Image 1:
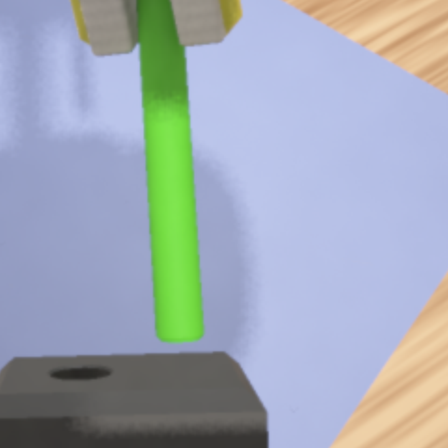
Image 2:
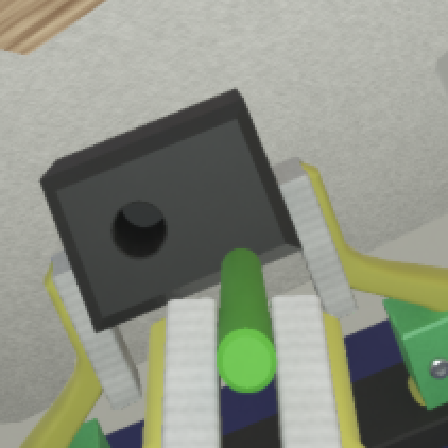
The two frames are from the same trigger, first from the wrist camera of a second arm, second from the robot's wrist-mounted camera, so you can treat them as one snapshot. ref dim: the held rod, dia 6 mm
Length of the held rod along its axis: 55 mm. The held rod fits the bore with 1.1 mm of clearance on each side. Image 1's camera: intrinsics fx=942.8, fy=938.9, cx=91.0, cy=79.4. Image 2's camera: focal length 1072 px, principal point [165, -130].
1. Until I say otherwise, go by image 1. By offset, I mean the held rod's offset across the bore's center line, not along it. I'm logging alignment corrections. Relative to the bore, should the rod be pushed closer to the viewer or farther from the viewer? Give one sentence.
It should be pushed farther from the viewer.
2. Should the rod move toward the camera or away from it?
away
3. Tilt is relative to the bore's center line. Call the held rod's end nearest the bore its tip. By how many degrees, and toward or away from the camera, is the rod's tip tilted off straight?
4.6 degrees, toward the camera.
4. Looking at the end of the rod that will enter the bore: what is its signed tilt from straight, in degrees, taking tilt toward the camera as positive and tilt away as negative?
4.6°
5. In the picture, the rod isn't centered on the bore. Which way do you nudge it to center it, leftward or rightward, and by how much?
Leftward, 13 mm
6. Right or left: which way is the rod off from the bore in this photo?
It's off to the right.
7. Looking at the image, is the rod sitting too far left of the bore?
No
